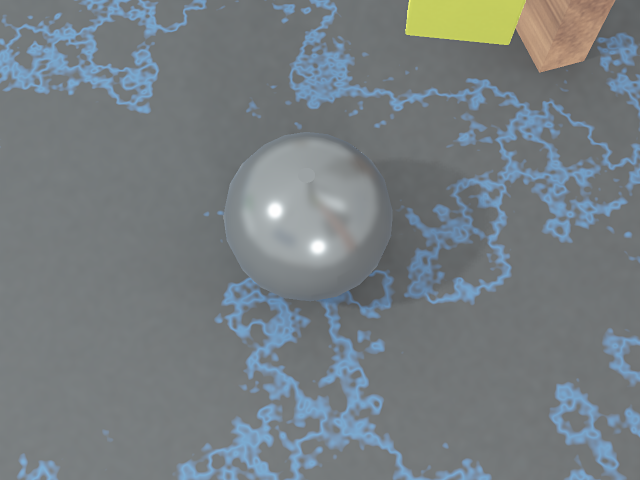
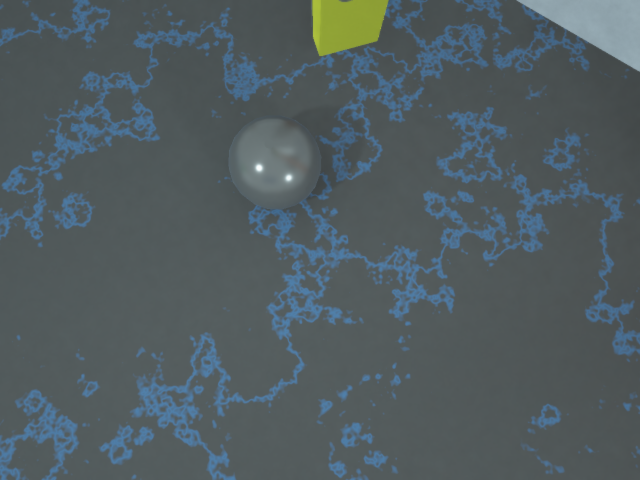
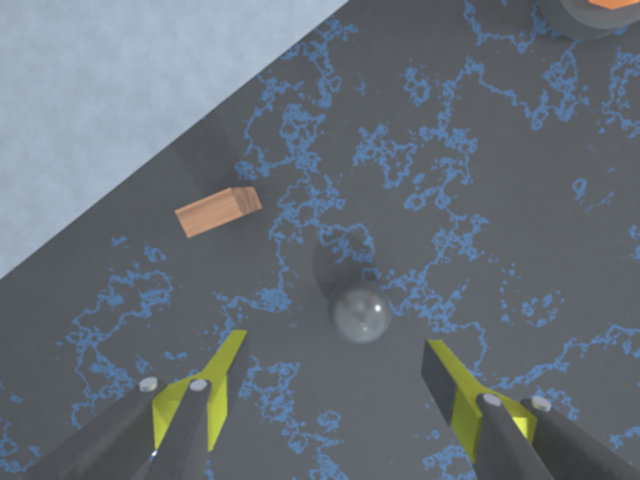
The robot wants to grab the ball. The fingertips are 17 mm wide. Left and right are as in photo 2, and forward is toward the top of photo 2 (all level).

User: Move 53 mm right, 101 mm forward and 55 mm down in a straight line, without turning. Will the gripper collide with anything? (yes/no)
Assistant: no
